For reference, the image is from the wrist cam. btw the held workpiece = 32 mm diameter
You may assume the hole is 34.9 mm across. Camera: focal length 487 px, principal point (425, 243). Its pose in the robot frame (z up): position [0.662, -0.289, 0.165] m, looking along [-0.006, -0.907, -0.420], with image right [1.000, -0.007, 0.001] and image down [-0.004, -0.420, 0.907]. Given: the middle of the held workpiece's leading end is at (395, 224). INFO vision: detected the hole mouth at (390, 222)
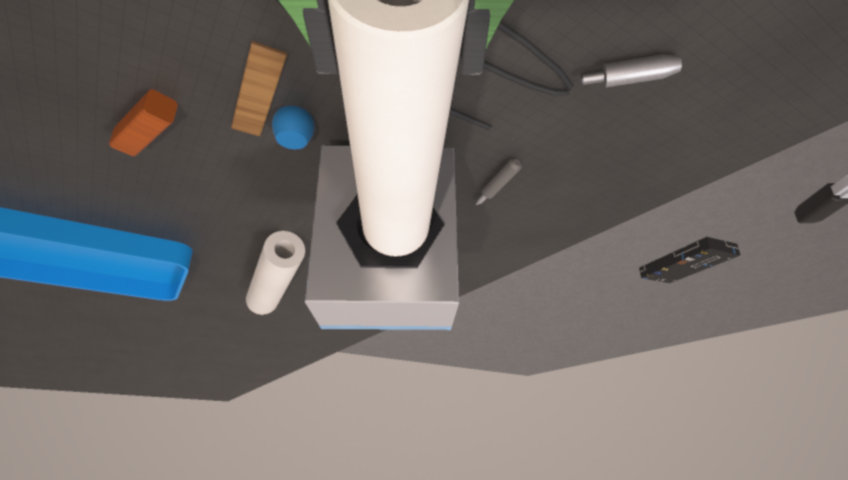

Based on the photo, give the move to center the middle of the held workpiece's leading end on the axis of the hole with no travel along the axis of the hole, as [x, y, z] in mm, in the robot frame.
[-3.2, 0.1, -6.7]
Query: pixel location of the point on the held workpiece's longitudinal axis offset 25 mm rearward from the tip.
(396, 202)
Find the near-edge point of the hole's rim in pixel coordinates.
(392, 253)
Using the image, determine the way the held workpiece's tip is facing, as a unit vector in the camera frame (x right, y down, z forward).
[-0.06, 0.35, 0.93]
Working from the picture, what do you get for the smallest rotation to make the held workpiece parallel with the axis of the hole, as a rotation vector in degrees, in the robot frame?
[-4, 0, 2]
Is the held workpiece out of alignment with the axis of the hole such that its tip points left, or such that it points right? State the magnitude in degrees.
1 degree left
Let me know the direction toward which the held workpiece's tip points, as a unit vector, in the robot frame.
[-0.07, -1.00, -0.07]
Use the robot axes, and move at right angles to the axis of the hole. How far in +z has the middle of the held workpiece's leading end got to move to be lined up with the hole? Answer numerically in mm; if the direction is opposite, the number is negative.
-7
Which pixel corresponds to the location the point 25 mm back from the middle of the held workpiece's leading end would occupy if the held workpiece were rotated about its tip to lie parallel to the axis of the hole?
(394, 199)
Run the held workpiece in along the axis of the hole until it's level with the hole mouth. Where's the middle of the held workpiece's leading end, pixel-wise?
(396, 234)
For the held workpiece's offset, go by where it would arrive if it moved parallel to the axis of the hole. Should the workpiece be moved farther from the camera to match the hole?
Yes
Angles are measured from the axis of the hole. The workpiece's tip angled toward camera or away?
away
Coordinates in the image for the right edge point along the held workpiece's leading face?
(428, 223)
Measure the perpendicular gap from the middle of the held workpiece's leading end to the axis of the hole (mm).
7
